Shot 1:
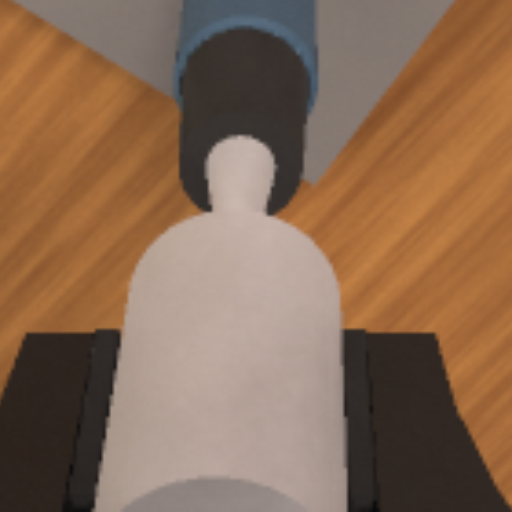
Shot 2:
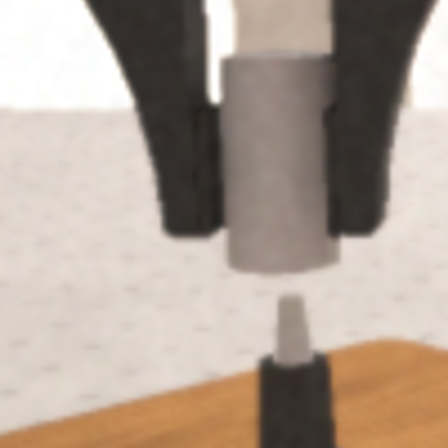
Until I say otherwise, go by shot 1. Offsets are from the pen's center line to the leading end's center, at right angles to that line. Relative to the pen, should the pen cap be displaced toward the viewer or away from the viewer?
Toward the viewer

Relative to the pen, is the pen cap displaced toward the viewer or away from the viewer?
Away from the viewer
